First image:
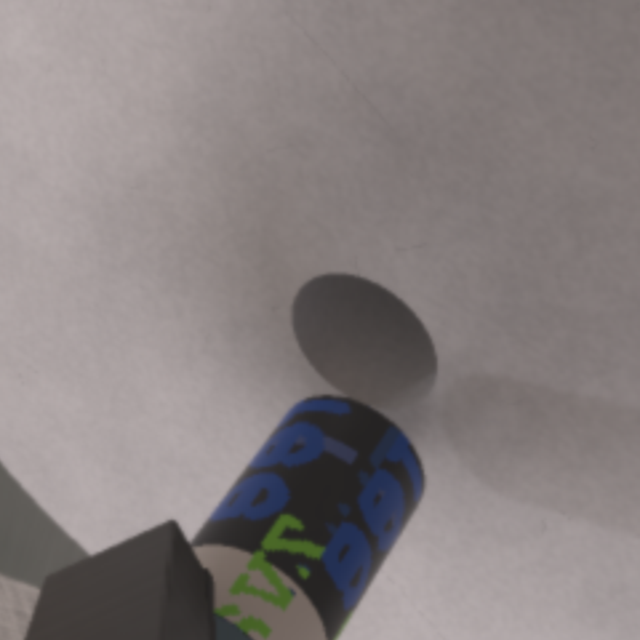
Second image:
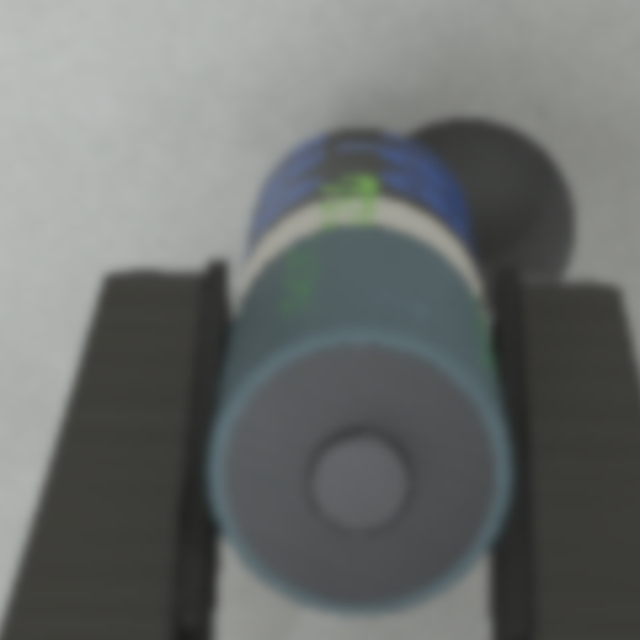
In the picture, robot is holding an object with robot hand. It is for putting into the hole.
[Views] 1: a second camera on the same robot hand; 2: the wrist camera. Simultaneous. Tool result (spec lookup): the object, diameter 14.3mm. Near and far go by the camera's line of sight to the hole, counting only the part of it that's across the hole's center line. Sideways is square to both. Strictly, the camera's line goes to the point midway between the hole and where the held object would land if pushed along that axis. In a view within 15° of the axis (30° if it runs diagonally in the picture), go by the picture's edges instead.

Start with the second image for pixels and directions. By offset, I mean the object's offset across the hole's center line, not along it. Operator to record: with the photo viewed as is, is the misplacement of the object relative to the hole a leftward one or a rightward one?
Leftward
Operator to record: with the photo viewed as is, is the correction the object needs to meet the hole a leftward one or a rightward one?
Rightward
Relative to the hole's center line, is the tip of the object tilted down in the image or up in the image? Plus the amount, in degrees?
up, 5°
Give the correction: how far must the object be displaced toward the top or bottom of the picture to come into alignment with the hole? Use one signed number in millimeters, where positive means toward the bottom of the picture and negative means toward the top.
+0.7 mm
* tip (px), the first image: [352, 458]
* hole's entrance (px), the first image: [362, 342]
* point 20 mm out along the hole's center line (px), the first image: [250, 477]
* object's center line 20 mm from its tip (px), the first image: [252, 605]
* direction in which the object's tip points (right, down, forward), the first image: [0.49, -0.47, 0.73]
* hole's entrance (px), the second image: [465, 227]
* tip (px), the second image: [359, 233]
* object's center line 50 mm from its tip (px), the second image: [359, 476]
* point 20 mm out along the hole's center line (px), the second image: [477, 272]
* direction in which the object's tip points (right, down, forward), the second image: [0.00, -0.21, 0.98]
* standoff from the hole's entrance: 7.8 mm
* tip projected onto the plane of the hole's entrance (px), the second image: [359, 217]
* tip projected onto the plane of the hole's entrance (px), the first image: [392, 406]
